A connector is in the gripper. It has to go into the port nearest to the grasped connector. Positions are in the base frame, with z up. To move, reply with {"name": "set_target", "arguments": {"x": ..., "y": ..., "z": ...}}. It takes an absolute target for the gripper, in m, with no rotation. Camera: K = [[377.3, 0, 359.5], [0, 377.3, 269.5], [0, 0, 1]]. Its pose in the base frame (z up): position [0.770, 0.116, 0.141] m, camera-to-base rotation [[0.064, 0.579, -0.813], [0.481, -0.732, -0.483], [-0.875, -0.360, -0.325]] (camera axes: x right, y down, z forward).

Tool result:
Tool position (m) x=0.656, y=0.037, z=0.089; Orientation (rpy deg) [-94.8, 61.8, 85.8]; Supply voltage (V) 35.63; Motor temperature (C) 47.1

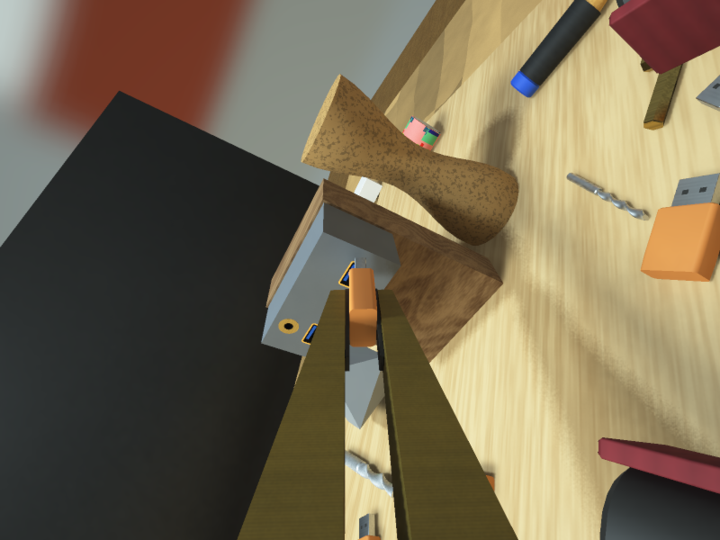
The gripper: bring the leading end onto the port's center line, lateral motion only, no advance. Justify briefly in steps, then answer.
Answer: Now at x=0.656, y=0.037, z=0.089
Move by x=0.000, y=-0.007, z=0.000
x: 0.656 + 0.000 = 0.656
y: 0.037 - 0.007 = 0.030
z: 0.089 + 0.000 = 0.089
Answer: {"name": "set_target", "arguments": {"x": 0.656, "y": 0.030, "z": 0.089}}
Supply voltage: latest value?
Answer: 35.63 V
